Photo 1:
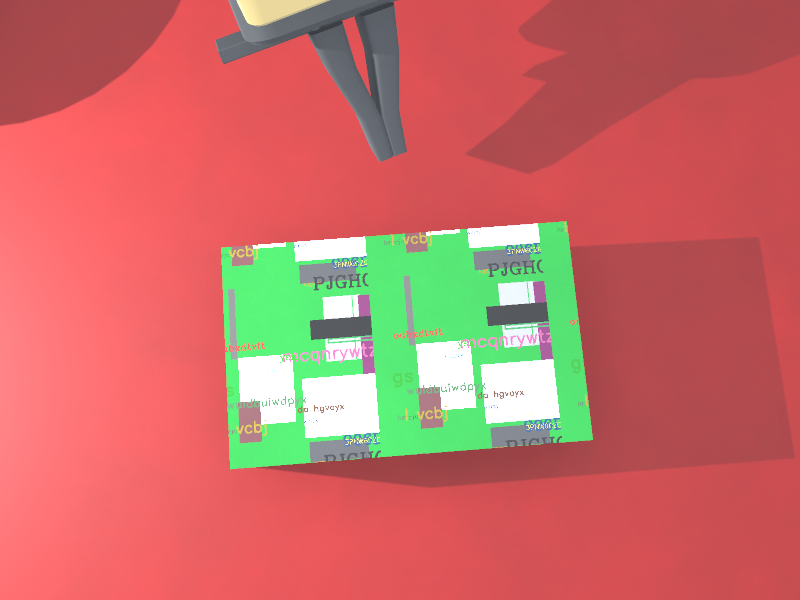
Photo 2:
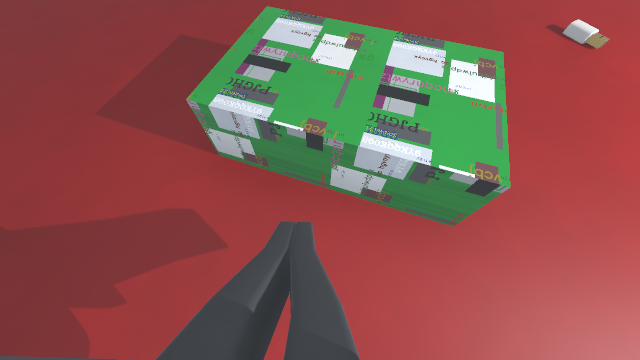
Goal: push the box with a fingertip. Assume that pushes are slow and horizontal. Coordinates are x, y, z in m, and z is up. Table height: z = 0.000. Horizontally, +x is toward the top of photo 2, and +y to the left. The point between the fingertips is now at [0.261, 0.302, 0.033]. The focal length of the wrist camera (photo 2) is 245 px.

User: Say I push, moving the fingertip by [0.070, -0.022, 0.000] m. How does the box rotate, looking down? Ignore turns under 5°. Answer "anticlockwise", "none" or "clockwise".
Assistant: none

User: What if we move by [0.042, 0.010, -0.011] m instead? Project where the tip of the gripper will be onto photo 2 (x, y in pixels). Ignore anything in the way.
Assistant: [282, 171]
